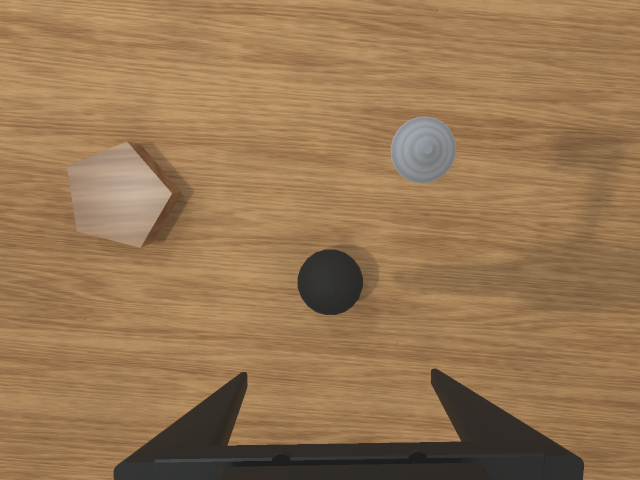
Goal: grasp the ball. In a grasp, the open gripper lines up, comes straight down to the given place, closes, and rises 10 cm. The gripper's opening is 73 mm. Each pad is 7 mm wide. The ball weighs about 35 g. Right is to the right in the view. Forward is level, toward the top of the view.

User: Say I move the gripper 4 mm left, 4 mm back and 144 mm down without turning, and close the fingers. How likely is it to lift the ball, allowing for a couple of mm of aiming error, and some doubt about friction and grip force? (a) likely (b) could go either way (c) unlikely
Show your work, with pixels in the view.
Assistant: Open fingertips: (275, 289) and (373, 287)
Their height above the table: 21 mm
Way in: clear.
The fingers overlap it by 27 mm from their tips.
Width at the pads: 47 mm
Once gripped, the pads press on it head-on.
Weight: about 35 g
Center of mass: (330, 281), 6 mm horizontally from the middle of where it's gripped
The pads can hold that.
Answer: a

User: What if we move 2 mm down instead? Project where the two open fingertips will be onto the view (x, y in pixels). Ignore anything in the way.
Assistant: (248, 376) and (429, 373)
